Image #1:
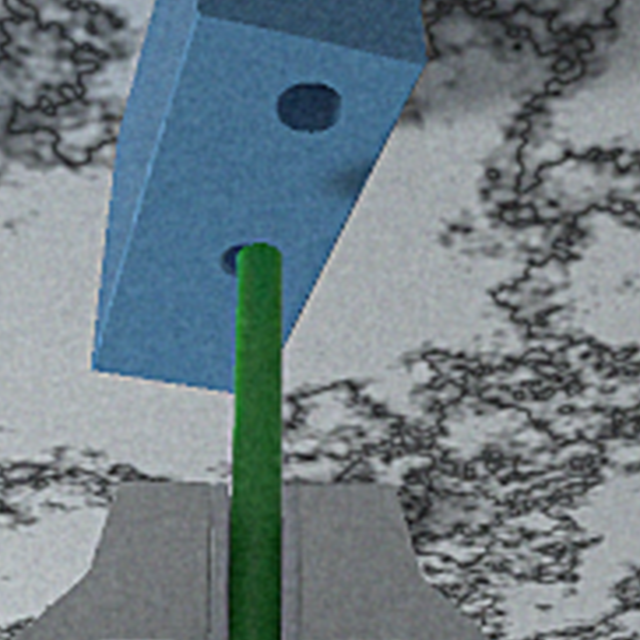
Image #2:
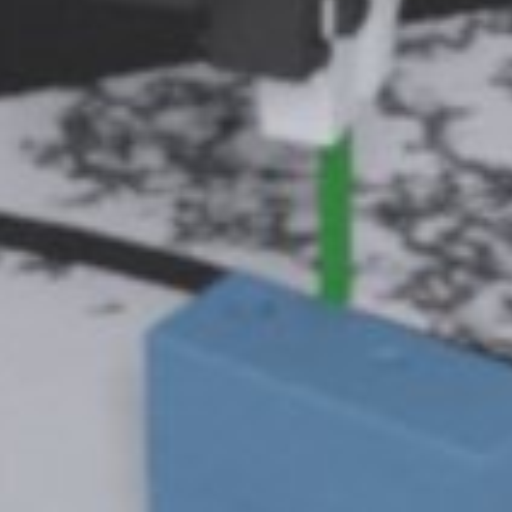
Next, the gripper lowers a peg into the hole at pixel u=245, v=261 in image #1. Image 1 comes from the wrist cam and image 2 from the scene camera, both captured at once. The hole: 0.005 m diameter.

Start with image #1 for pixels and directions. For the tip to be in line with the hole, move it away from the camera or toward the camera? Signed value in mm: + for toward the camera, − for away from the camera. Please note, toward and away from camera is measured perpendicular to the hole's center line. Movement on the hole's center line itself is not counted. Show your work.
Image #1: tip at [260, 257], hole at [245, 261]
Image #2: tip at [334, 299], hole at [388, 359]
Let g be the gap along the axis, d the offset away from image #1's camera, and s the offset to the right in image #1
s ≈ 1.7 mm
In image #1 it looks -0.5 mm out along the axis: 0.76 g + 0.65 d = -0.5
In image #2 it looks -7.9 mm across the axis (right is positive): 0.93 d + 0.36 s = -7.9
Solving: g = 7.2 mm, d = -9.2 mm
Answer: -9.2
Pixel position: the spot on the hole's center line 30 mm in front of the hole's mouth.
[239, 484]
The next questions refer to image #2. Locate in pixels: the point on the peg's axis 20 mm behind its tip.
[335, 176]
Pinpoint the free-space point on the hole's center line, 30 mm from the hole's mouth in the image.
[390, 175]
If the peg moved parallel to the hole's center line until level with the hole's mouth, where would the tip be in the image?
[334, 342]
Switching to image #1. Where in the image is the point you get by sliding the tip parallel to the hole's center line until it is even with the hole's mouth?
[261, 208]
